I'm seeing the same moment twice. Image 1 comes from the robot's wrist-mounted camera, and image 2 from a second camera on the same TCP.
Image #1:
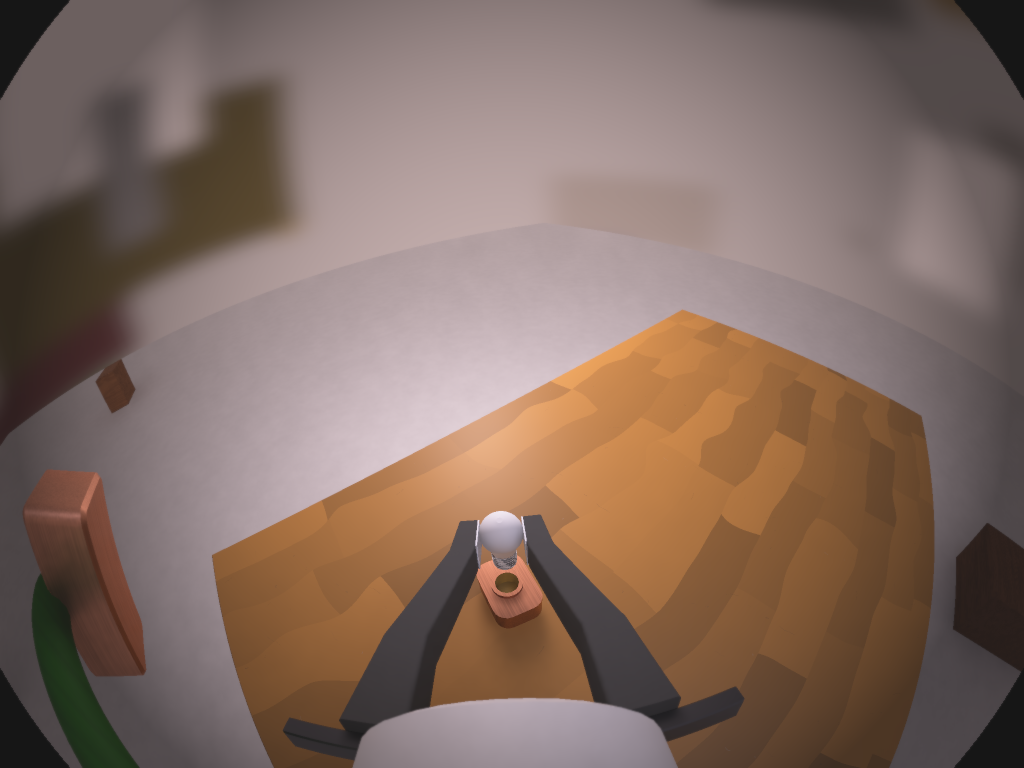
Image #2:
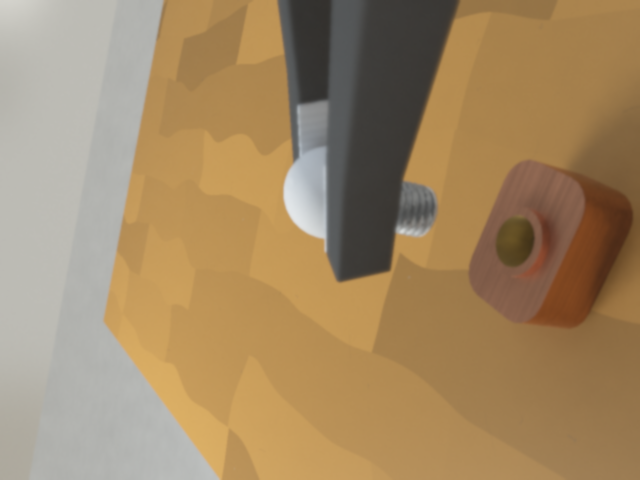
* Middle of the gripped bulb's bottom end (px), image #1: [505, 560]
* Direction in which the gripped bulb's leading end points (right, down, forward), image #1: [0.05, 0.84, 0.54]
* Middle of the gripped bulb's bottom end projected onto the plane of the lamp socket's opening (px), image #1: [508, 586]
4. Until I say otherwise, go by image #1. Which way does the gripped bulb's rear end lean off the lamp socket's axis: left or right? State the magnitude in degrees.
Left, 0.3°
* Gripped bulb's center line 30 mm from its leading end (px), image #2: [325, 191]
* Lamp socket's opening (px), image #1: [506, 582]
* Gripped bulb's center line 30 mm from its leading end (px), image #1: [501, 531]
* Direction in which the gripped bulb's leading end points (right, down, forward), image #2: [0.86, 0.14, 0.50]
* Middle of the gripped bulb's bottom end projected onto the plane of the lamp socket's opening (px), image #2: [519, 232]
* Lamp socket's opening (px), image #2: [514, 241]
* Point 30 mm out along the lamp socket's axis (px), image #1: [503, 560]
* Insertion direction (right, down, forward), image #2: [0.86, 0.15, 0.49]
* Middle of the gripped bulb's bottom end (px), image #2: [422, 211]
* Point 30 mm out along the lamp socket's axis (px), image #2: [434, 225]
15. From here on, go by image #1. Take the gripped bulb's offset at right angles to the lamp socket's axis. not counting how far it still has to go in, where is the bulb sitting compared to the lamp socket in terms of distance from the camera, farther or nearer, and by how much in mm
nearer, 3.1 mm
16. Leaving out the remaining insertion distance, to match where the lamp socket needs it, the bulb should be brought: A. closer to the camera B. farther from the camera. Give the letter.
B
